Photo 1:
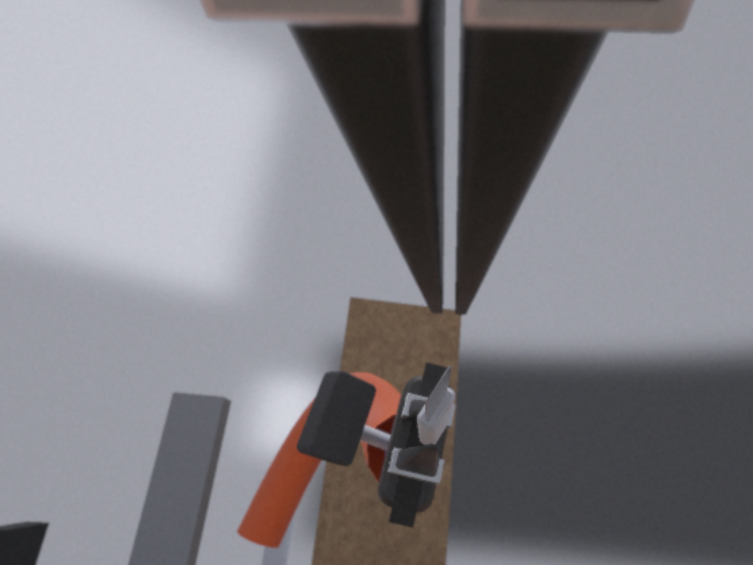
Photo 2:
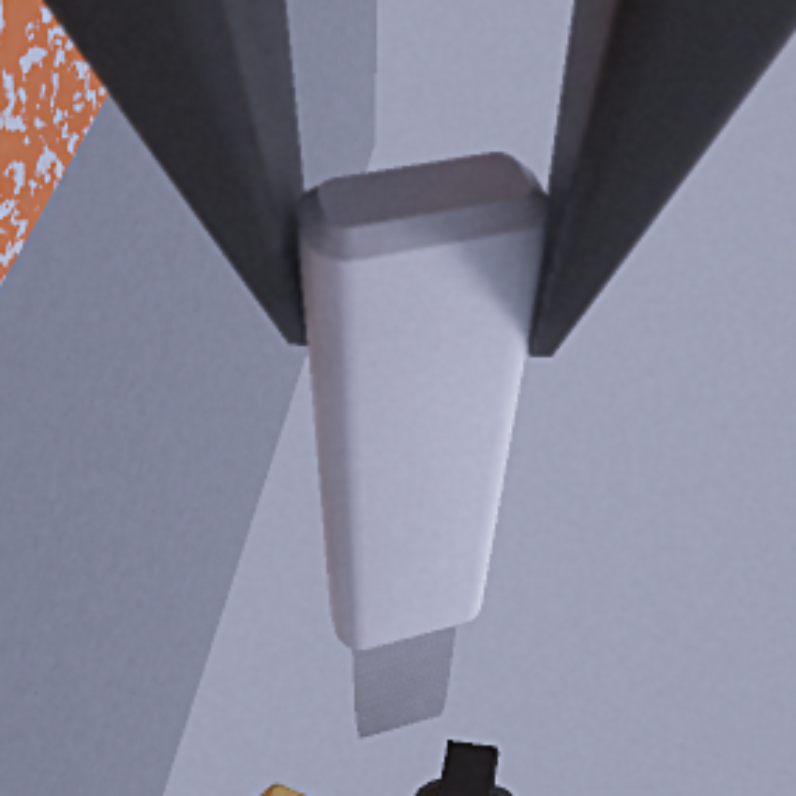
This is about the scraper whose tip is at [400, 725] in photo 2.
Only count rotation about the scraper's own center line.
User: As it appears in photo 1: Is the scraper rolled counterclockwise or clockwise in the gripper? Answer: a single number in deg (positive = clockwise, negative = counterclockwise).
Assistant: 20
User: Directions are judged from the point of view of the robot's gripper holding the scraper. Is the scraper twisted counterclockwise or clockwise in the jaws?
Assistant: counterclockwise
